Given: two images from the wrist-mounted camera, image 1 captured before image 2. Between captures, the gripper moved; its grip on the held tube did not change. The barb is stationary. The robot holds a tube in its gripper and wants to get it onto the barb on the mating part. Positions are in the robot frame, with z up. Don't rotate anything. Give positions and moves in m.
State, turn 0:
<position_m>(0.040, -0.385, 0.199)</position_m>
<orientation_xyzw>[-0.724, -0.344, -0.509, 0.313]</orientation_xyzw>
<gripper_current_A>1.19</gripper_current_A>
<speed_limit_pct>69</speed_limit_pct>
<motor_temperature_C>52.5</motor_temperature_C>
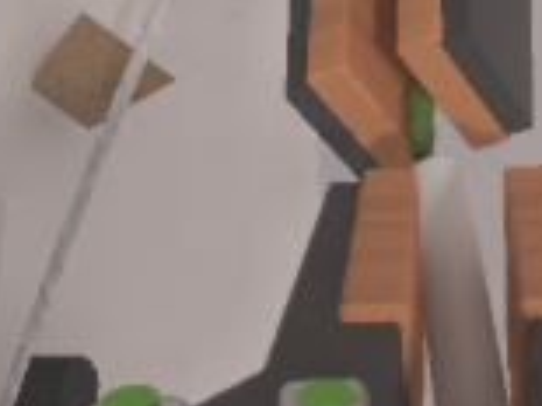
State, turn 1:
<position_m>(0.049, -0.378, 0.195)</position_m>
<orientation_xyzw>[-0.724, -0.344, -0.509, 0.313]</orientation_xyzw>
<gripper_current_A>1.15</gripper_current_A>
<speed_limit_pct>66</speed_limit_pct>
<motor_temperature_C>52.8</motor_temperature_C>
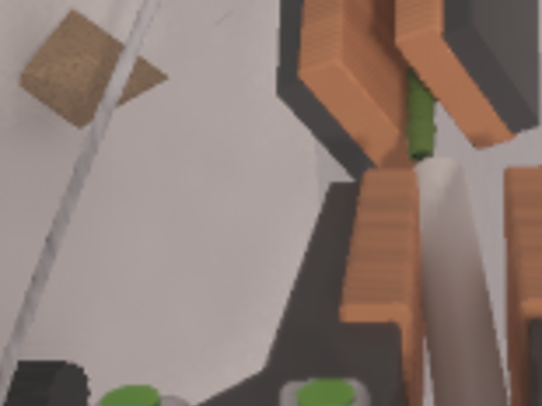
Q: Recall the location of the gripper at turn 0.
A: (0.040, -0.385, 0.199)

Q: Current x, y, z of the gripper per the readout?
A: (0.049, -0.378, 0.195)
